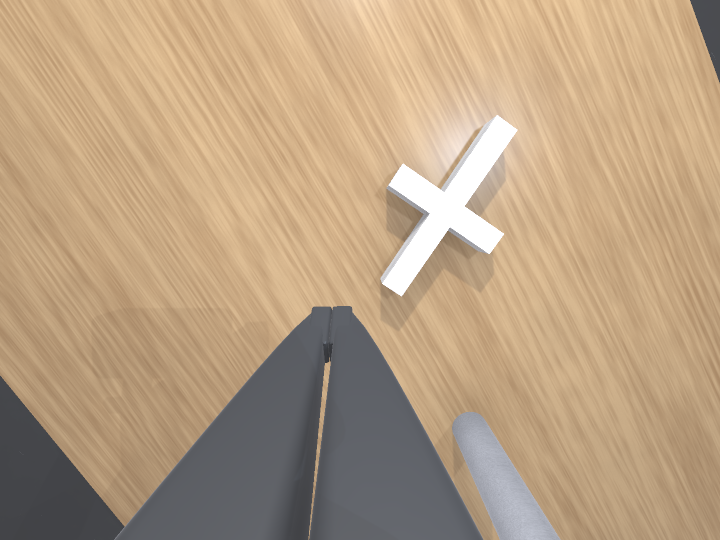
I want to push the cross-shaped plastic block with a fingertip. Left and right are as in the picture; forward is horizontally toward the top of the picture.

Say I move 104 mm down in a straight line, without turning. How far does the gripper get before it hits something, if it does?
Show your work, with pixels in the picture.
Path of the gripper's tip: (332, 315) to (345, 269)
Height above the table: 140 mm to 37 mm
Nothing is in the way.
Answer: All the way
